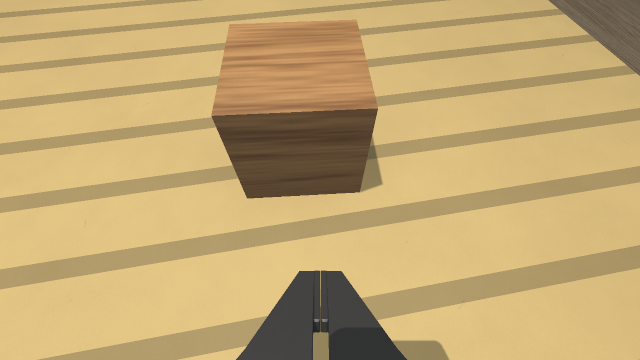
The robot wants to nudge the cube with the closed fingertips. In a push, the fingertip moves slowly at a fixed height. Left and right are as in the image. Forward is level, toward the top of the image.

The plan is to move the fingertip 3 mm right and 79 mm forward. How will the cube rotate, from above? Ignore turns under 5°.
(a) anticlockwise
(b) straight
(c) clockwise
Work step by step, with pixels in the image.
The push goes from (320, 275) to (327, 112).
In the image, it goes mostly up.
The center of mass is at (298, 113).
The push's line passes right of the center of mass.
Pushing up, right of the center of mass, turns it counterclockwise.
Answer: a

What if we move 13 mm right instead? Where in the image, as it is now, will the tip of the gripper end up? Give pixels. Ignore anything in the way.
(356, 275)

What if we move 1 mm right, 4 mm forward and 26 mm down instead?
(323, 282)
